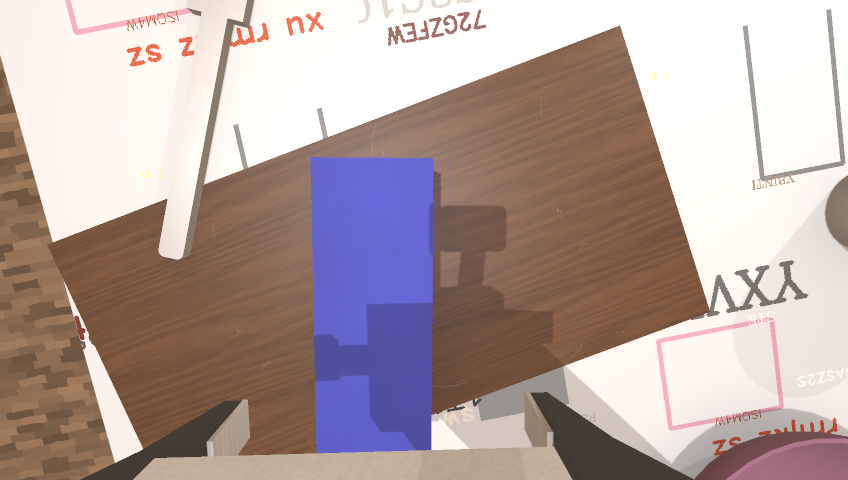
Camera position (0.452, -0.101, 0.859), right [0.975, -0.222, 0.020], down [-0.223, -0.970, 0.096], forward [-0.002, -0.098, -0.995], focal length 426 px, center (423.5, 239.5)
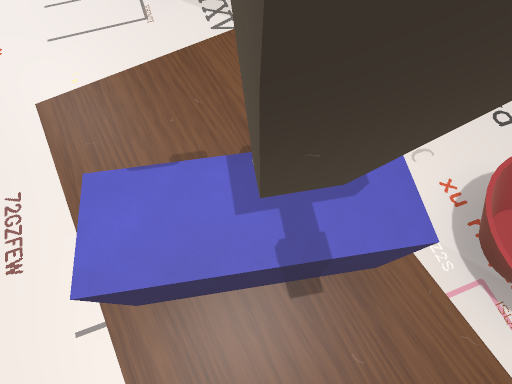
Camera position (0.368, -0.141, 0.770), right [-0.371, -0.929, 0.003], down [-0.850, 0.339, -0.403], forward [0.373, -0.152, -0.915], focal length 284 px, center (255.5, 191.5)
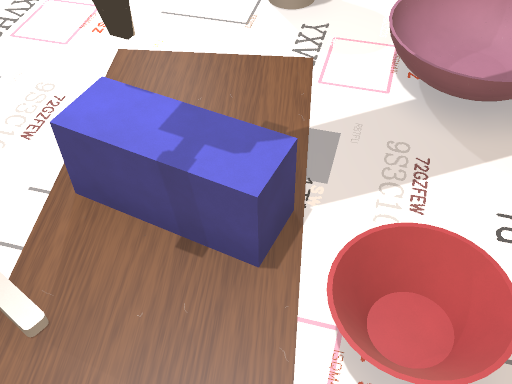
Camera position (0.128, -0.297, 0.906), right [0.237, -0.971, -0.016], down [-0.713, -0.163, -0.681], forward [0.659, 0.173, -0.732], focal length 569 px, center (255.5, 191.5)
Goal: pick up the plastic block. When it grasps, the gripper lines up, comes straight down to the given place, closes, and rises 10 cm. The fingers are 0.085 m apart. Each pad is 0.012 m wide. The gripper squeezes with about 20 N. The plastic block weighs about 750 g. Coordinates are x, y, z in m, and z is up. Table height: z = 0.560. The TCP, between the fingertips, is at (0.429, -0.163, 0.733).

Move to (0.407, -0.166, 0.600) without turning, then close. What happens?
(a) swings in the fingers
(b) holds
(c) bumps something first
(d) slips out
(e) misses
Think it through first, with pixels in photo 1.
Open fingertips: (300, 320) and (437, 317)
Their height above the table: 0.040 m
Way in: clear.
The fingers overlap it by 0.037 m from their tips.
Width at the pads: 0.062 m
Once gripped, the pads press on it head-on.
Weight: about 750 g
Center of mass: (379, 303), 0.009 m horizontally from the middle of where it's gripped
The pads can hold that.
Answer: b
